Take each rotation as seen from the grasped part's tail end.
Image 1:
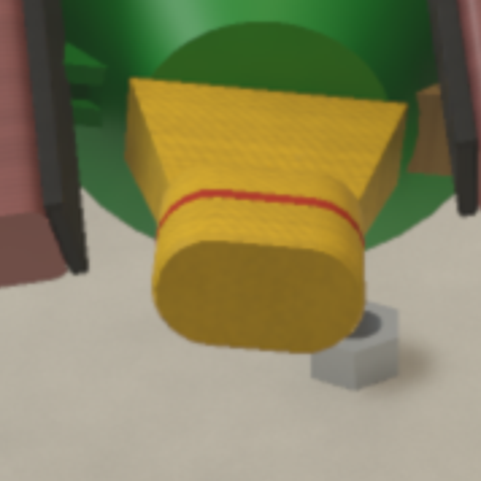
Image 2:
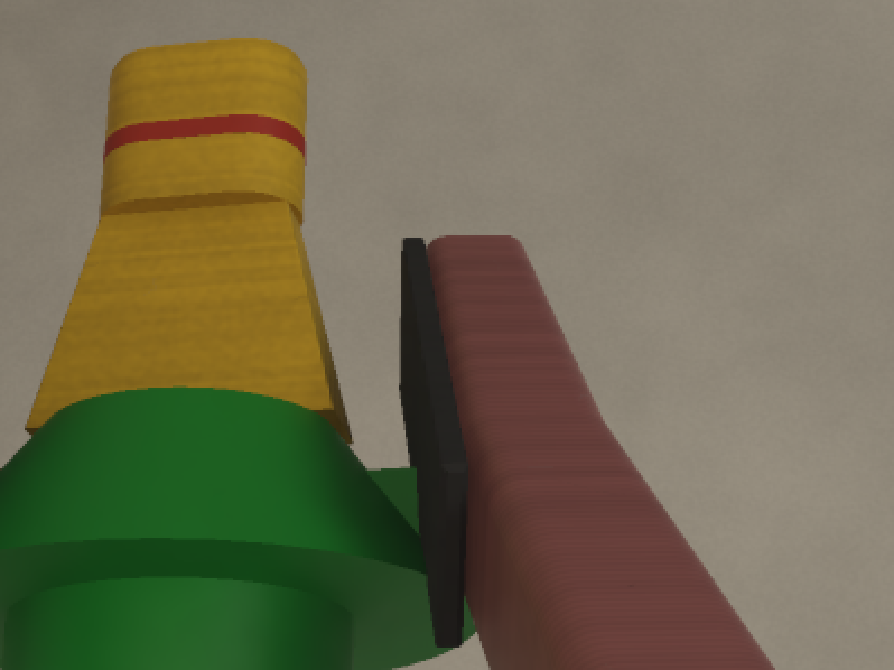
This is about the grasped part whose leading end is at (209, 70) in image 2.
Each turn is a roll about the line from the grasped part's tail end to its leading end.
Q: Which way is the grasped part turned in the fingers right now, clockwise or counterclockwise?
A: counterclockwise
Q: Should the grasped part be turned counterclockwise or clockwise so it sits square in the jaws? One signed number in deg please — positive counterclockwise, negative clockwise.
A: -13.7
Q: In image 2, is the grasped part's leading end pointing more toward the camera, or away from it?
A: away
